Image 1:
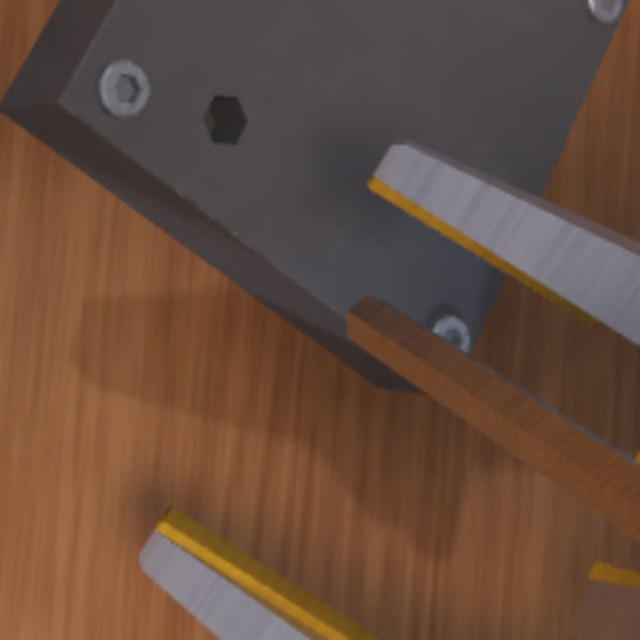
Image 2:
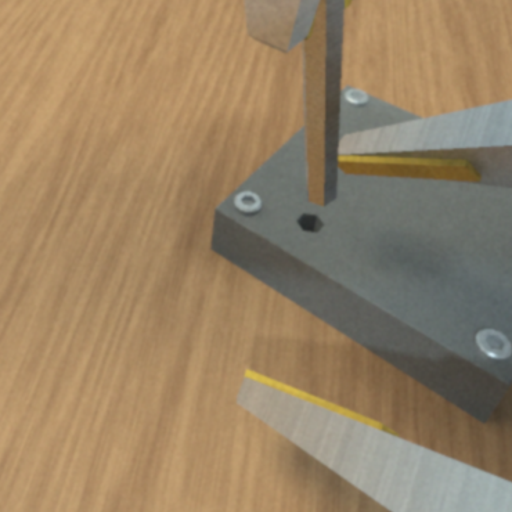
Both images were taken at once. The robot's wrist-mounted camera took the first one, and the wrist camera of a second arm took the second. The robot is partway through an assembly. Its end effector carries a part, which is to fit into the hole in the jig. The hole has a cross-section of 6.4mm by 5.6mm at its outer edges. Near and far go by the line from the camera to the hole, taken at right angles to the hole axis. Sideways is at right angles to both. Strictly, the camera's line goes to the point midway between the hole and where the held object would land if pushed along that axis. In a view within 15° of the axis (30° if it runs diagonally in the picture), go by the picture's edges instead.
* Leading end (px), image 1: (367, 319)
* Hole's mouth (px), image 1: (225, 120)
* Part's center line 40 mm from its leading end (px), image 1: (604, 478)
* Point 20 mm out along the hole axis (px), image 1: (330, 112)
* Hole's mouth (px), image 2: (310, 222)
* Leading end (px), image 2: (321, 193)
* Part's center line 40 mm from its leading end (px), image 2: (321, 41)
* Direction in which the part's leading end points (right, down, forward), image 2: [0.20, 0.59, 0.79]
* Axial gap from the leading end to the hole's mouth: 31 mm
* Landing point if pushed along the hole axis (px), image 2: (295, 297)
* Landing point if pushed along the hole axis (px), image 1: (199, 304)
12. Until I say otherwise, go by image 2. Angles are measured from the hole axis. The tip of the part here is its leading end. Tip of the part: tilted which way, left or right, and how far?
7° to the right
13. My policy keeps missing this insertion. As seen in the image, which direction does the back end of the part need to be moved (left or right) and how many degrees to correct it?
Right, 7 degrees
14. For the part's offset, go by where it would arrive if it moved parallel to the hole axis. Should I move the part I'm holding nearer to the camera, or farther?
I should move it farther.
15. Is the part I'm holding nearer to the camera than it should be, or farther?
It's nearer than it should be.
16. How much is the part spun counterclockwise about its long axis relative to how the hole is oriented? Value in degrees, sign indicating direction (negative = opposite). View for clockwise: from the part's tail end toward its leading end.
-20
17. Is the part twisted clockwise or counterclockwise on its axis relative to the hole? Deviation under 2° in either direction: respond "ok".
Clockwise
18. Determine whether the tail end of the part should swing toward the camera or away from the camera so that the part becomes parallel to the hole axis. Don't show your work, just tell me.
Away
